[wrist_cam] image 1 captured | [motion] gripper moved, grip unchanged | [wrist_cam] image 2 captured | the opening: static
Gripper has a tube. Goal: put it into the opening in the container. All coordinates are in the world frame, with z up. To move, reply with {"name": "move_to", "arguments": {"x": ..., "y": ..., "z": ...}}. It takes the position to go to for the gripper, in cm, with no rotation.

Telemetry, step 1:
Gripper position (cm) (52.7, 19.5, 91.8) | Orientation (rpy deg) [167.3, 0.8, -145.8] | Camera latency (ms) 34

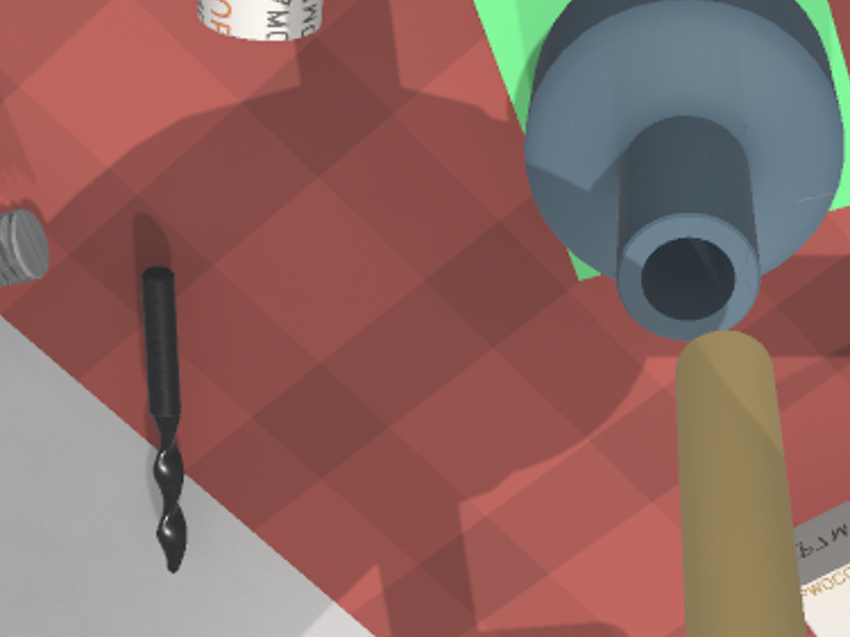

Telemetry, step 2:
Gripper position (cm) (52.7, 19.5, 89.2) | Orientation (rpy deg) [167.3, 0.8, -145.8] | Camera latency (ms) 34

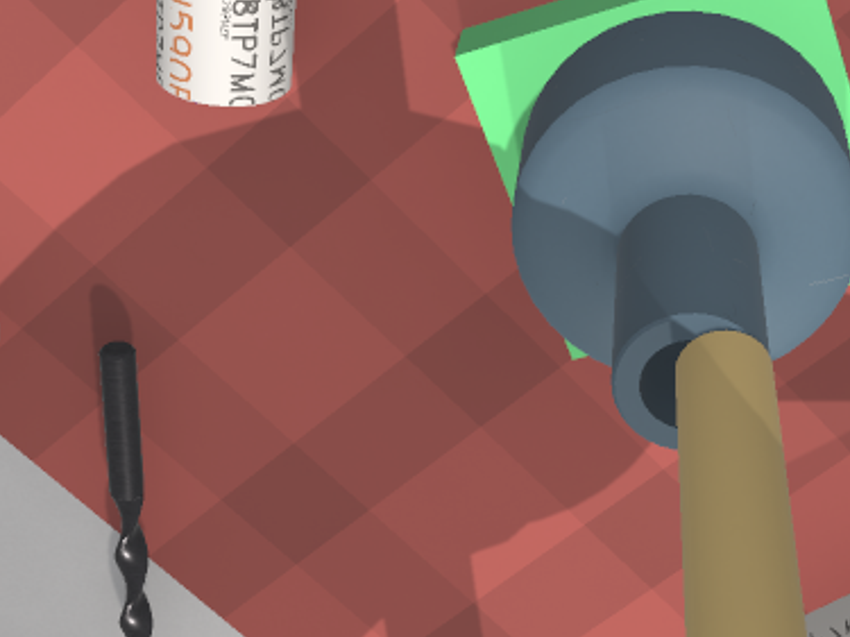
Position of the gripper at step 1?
(52.7, 19.5, 91.8)
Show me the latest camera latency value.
34 ms
